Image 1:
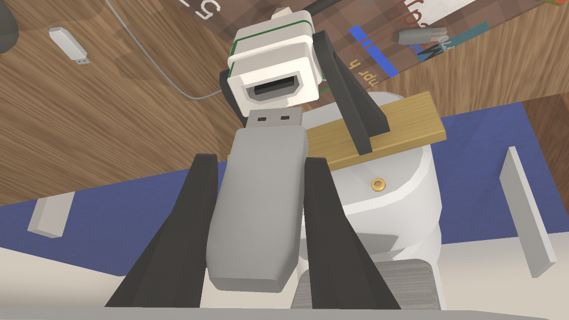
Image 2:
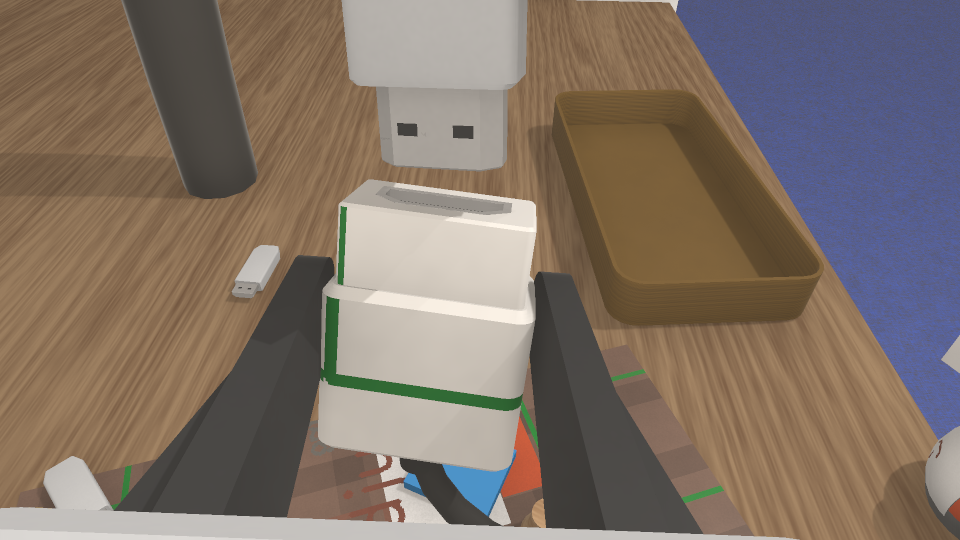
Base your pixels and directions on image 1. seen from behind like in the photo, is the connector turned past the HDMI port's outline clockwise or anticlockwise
clockwise

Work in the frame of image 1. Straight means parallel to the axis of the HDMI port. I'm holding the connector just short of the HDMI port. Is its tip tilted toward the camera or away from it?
Toward the camera.

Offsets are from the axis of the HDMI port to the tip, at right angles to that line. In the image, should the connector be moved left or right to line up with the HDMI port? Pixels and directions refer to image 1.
Left

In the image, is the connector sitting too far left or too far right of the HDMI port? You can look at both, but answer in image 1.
Right

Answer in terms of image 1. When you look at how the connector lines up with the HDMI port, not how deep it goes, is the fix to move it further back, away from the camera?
No

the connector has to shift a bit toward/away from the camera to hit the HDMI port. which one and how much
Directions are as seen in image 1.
toward, 4.2 mm

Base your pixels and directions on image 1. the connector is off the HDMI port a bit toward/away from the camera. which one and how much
away, 4.2 mm

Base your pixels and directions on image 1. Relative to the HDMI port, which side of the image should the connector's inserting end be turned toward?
Left

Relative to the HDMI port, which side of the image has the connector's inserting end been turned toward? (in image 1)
Right
